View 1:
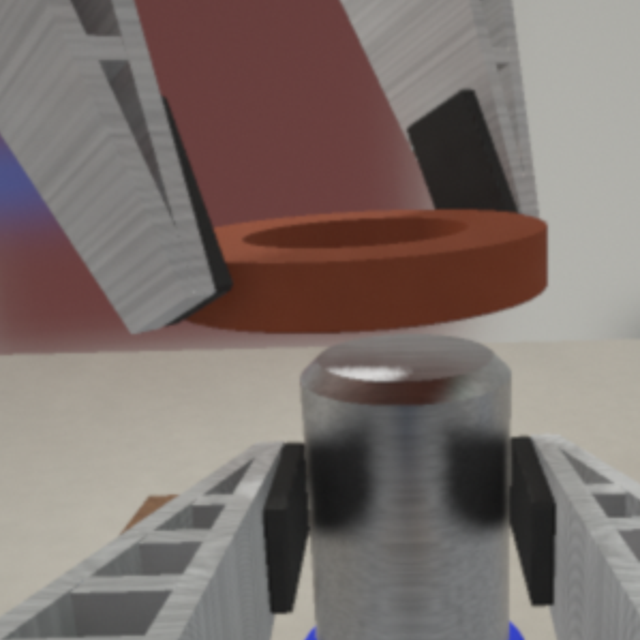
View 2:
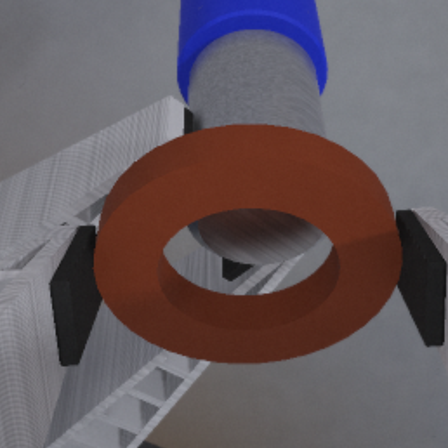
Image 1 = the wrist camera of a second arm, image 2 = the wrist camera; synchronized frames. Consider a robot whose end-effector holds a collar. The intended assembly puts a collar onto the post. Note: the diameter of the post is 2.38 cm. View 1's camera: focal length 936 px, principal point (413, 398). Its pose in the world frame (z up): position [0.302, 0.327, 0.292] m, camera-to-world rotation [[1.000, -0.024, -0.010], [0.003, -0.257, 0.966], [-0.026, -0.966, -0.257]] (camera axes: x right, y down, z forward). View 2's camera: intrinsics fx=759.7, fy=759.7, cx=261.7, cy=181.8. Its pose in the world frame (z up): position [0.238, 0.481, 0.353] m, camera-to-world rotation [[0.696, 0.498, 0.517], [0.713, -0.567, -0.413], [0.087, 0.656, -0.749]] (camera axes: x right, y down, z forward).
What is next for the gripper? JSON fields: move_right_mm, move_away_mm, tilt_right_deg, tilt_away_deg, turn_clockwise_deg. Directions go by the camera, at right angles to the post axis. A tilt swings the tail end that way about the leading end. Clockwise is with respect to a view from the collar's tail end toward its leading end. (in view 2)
{"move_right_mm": 2.3, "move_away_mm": 4.4, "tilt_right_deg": 0, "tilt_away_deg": 2, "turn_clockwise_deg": 0}
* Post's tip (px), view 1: (405, 355)
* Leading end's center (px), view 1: (360, 290)
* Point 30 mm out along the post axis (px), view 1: (397, 72)
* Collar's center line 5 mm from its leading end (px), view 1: (357, 245)
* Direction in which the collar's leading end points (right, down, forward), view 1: [0.05, 0.95, 0.30]
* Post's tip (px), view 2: (262, 222)
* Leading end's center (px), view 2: (247, 239)
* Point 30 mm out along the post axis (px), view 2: (274, 398)
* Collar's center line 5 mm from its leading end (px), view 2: (248, 265)
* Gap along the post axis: 7 mm
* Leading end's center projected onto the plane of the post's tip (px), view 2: (246, 203)
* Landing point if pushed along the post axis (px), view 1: (362, 353)
